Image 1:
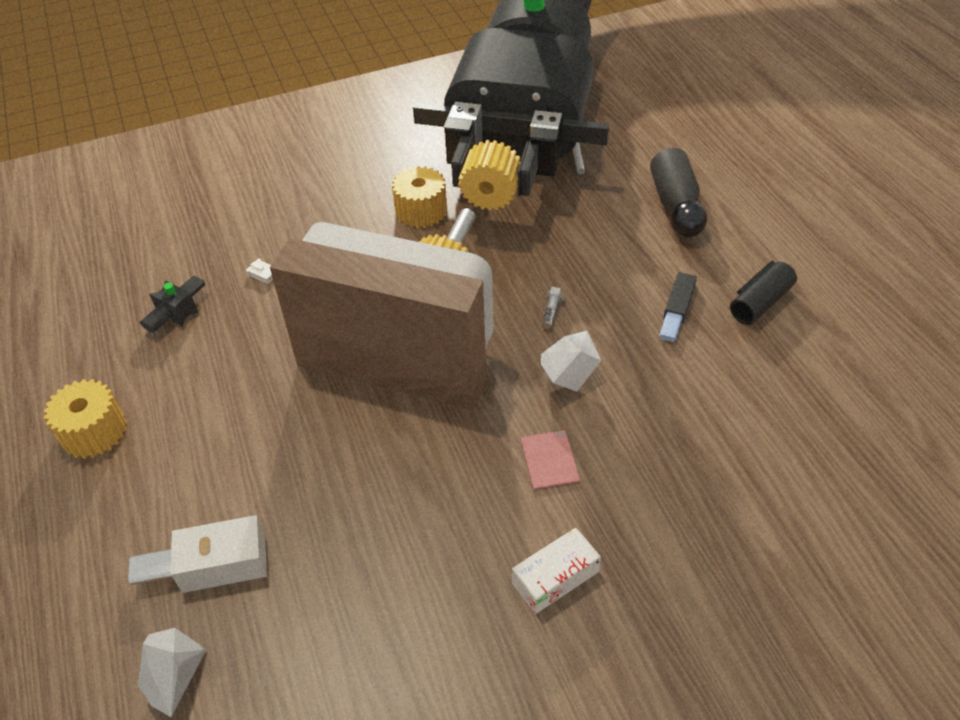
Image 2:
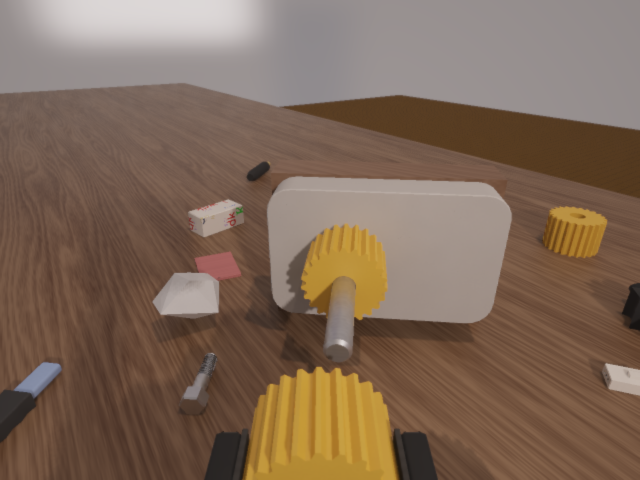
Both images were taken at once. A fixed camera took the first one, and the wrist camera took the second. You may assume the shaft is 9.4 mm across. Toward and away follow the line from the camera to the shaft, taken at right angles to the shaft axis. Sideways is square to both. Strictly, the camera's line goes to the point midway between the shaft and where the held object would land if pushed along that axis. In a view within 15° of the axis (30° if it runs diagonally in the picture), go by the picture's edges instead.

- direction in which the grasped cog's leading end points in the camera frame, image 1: [-0.22, 0.74, -0.63]

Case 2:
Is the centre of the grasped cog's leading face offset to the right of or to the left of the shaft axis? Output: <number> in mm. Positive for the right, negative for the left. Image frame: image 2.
-2.6

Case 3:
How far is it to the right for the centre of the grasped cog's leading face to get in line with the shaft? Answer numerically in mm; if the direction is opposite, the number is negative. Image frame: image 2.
2.6
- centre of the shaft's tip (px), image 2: [337, 353]
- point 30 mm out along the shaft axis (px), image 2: [329, 433]
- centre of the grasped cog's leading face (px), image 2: [321, 417]
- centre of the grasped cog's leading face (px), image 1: [486, 187]
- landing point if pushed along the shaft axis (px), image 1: [472, 214]
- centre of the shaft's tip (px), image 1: [468, 214]
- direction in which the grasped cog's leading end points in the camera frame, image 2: [0.00, -0.43, 0.90]
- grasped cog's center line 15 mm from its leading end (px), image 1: [491, 172]

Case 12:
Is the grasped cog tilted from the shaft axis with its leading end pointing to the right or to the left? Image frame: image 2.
left
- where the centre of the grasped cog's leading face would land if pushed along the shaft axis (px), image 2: [329, 352]
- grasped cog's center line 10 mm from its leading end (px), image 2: [321, 451]
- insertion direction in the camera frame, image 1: [-0.32, 0.72, -0.61]
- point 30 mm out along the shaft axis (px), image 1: [484, 182]
